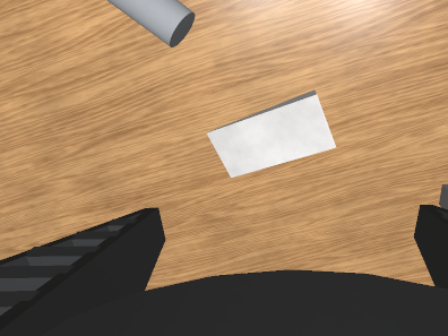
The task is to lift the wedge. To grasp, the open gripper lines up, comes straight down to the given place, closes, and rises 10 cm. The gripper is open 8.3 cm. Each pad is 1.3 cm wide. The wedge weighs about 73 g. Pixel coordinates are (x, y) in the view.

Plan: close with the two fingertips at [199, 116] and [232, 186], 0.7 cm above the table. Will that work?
No.
